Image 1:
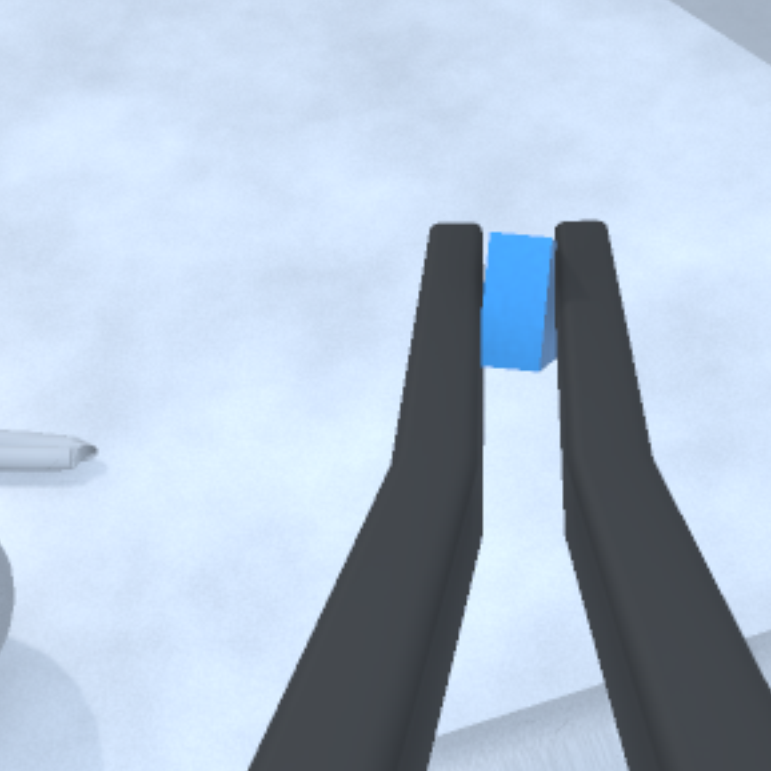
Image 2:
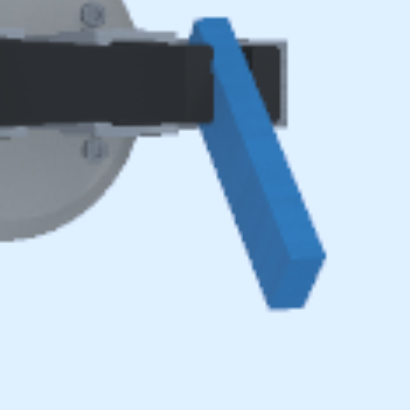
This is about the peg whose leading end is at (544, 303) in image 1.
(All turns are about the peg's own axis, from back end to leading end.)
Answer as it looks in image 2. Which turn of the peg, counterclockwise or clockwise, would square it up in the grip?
clockwise
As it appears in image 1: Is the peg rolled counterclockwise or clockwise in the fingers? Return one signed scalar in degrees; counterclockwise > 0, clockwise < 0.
-7
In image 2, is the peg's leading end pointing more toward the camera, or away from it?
toward
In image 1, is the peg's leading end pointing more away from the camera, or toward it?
away
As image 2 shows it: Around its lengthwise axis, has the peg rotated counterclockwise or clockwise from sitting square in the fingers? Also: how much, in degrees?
7° counterclockwise
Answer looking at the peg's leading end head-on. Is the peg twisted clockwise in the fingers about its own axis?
no
